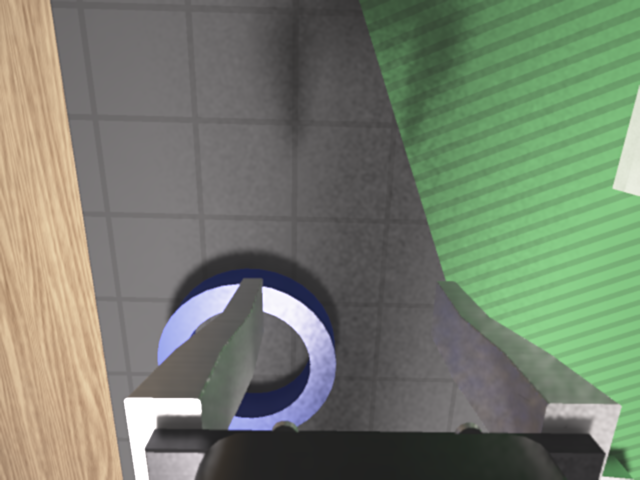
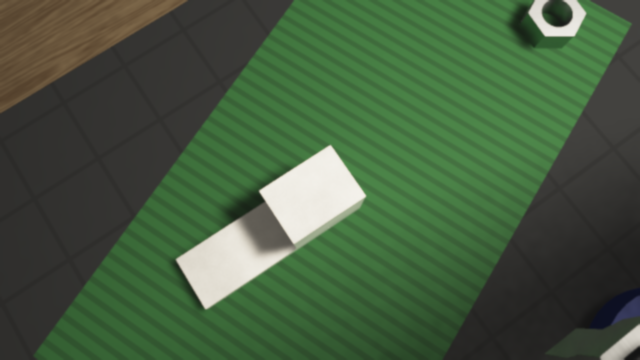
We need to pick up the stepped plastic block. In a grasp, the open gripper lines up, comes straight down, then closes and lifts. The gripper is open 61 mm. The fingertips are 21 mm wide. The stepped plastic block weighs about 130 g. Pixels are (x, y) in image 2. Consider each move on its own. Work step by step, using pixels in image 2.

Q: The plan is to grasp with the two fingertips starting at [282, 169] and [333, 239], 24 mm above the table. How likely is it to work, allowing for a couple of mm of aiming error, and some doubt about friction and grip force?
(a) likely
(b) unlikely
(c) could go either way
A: Way in: clear.
The fingers overlap it by 25 mm from their tips.
Width at the pads: 41 mm
Once gripped, the pads press on it head-on.
Weight: about 130 g
Center of mass: [296, 212], 9 mm horizontally from the middle of where it's gripped
The pads can hold that.
Answer: a

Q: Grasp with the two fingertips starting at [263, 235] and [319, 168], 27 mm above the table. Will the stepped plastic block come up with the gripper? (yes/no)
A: Way in: a finger hits the stepped plastic block at [332, 169].
Answer: no

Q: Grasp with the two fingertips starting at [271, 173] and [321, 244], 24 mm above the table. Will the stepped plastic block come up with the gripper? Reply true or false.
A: Way in: clear.
The fingers overlap it by 26 mm from their tips.
Width at the pads: 41 mm
Once gripped, the pads press on it head-on.
Weight: about 130 g
Center of mass: [296, 212], 1 mm horizontally from the middle of where it's gripped
The pads can hold that.
Answer: true

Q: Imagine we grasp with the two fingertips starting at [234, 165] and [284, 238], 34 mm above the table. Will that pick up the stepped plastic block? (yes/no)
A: Way in: a finger hits the stepped plastic block at [296, 226].
Answer: no

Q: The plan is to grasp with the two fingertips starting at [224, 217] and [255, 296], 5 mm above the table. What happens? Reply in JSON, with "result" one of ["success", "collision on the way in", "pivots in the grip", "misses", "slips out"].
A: Way in: clear.
The fingers overlap it by 5 mm from their tips.
Width at the pads: 45 mm
Once gripped, the pads press on it about 10° from head-on.
Weight: about 130 g
Center of mass: [296, 212], 50 mm horizontally from the middle of where it's gripped
That's more twist than the pads can resist.
Answer: {"result": "pivots in the grip"}

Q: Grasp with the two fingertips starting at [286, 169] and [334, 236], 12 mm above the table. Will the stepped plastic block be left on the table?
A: Way in: clear.
The fingers overlap it by 38 mm from their tips.
Width at the pads: 41 mm
Once gripped, the pads press on it head-on.
Weight: about 130 g
Center of mass: [296, 212], 12 mm horizontally from the middle of where it's gripped
The pads can hold that.
Answer: No
